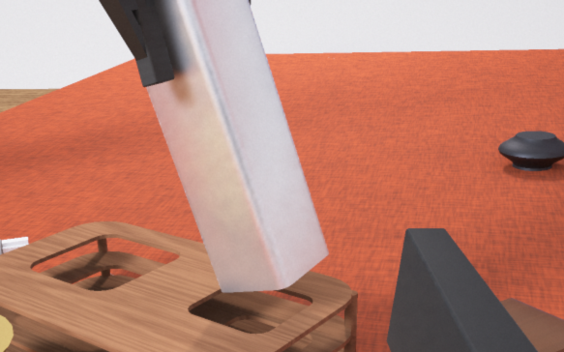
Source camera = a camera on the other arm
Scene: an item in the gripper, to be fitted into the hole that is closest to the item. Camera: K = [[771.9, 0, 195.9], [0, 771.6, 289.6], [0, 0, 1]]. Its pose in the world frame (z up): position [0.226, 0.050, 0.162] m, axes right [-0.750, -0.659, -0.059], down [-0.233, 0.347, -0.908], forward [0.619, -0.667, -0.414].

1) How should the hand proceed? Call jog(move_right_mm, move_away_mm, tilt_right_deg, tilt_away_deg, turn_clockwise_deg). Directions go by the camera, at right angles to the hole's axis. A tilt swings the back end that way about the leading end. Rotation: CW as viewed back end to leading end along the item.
jog(-9.8, -5.0, 17, -5, 1)

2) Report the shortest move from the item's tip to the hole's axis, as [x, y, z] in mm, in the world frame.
[4.7, 9.9, 0.0]

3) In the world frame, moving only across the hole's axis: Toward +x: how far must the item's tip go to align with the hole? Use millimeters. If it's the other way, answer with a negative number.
+4.7

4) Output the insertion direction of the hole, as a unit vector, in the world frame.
[0.00, 0.00, -1.00]

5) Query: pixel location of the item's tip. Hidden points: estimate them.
[274, 271]

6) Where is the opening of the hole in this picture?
[250, 304]

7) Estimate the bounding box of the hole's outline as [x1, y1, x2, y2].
[180, 277, 319, 337]

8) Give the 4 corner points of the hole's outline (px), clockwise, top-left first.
[180, 310], [242, 277], [319, 299], [260, 337]

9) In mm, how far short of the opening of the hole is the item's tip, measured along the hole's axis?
11.4 mm

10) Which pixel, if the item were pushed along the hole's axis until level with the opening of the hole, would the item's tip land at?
[275, 298]

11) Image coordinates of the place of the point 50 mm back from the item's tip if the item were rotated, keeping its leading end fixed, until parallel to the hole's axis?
[272, 143]

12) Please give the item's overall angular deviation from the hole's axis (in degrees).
18 degrees
